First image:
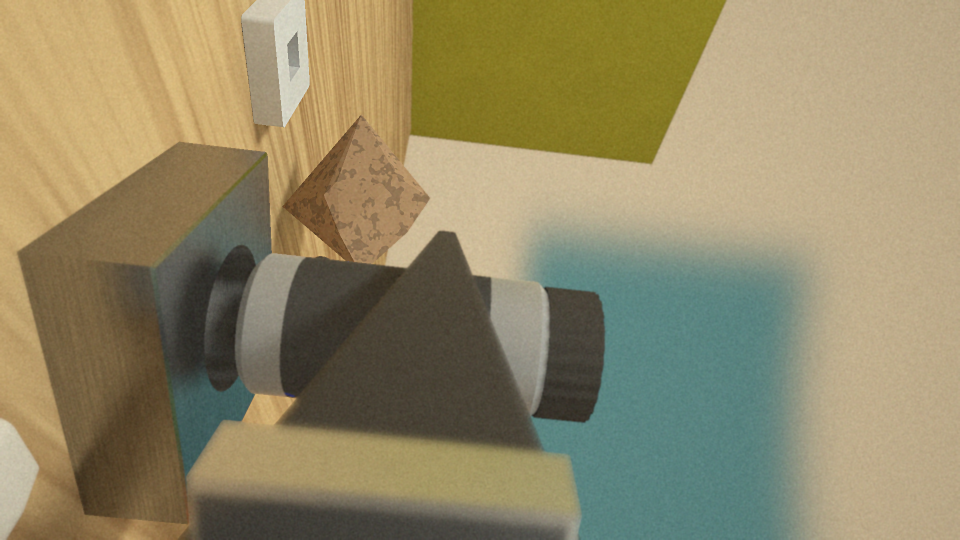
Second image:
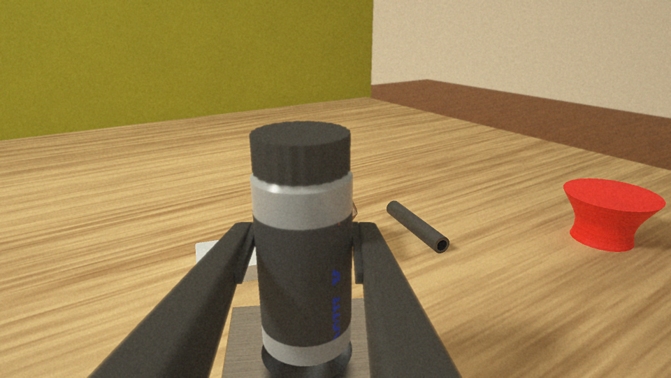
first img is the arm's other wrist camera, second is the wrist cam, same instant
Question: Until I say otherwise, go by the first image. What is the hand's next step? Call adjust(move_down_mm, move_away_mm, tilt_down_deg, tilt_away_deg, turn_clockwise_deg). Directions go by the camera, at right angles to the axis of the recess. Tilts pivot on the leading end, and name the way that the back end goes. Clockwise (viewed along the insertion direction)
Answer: adjust(-0.5, 0.3, 0, 0, 0)
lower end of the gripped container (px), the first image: (257, 321)
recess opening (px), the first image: (234, 317)
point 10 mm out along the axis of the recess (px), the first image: (277, 322)
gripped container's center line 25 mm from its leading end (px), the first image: (364, 333)
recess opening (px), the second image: (307, 348)
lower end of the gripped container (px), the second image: (307, 337)
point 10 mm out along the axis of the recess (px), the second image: (306, 327)
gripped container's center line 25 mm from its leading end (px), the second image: (305, 280)
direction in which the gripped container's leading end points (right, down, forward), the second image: [0.00, 0.93, 0.37]
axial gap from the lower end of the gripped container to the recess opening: 5.5 mm
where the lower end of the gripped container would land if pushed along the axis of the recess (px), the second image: (307, 349)
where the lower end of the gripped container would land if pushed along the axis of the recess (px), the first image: (233, 319)
